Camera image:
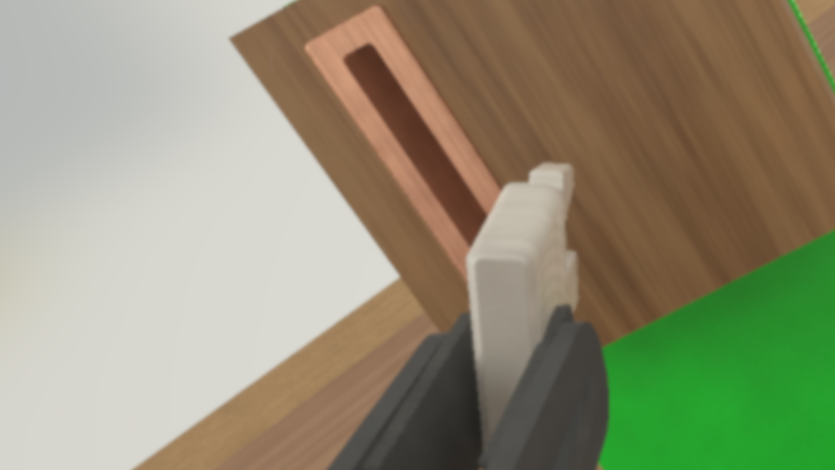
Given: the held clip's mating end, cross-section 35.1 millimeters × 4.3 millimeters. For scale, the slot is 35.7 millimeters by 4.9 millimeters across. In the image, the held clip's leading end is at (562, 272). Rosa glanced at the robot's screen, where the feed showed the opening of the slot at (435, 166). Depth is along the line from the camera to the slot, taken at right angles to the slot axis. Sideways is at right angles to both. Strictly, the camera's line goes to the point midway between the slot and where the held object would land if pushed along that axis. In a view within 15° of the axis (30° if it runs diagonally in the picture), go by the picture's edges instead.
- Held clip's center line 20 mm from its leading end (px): (539, 334)
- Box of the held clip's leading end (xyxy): [540, 162, 582, 373]
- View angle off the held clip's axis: 25°
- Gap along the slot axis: 0.0076 m
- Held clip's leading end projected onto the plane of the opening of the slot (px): (568, 255)
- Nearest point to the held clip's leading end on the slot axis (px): (423, 181)
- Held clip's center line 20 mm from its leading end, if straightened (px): (543, 324)
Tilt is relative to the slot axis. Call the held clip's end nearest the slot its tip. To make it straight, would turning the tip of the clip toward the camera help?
No
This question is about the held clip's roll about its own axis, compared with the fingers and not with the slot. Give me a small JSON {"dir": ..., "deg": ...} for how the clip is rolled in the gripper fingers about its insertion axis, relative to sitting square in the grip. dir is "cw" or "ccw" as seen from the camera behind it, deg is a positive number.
{"dir": "cw", "deg": 9}
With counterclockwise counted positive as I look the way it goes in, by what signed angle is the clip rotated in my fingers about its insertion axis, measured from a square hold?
-9°
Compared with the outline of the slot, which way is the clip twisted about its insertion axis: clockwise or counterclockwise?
It's twisted clockwise.
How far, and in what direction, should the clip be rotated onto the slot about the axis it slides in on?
30 degrees counterclockwise
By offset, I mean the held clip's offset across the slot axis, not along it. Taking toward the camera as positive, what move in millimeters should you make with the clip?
1.7 mm
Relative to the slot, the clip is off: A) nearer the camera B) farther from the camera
B
